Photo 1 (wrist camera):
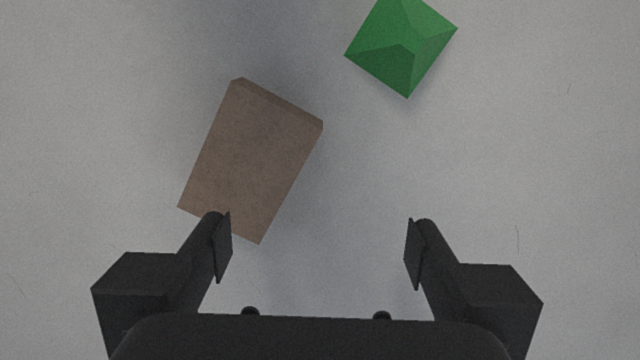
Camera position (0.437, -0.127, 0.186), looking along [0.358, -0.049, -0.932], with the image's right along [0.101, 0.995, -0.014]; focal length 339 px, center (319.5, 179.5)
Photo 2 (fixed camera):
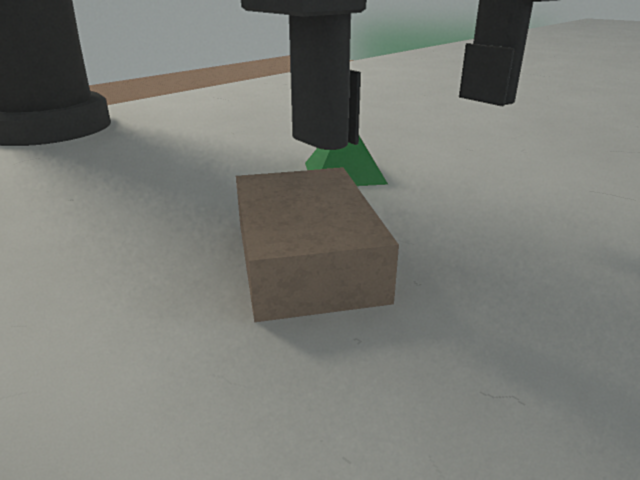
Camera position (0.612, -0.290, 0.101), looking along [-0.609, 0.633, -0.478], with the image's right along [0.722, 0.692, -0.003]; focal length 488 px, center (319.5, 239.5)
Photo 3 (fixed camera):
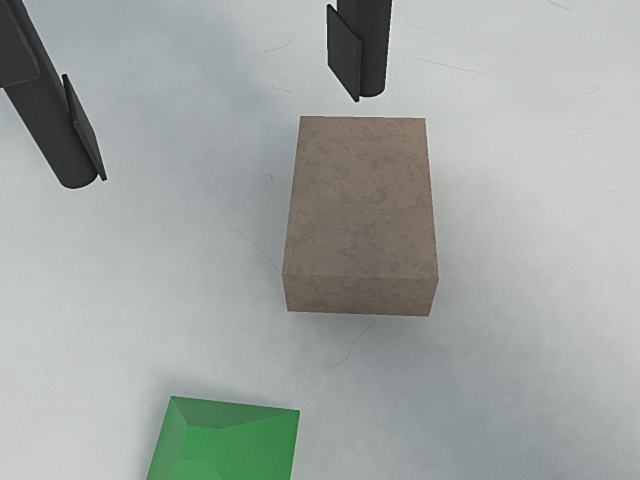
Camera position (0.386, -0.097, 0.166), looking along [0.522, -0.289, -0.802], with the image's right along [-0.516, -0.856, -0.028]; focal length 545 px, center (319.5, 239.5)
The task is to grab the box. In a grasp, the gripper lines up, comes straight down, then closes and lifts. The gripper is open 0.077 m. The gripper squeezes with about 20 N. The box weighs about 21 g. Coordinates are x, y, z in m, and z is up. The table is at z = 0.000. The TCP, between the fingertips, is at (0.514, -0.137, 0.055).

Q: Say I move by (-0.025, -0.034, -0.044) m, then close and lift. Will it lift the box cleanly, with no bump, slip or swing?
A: Yes

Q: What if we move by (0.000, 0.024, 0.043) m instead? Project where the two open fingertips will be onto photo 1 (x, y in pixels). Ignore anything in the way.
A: (270, 295) and (511, 303)

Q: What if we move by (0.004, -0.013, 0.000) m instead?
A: (205, 242) and (376, 248)
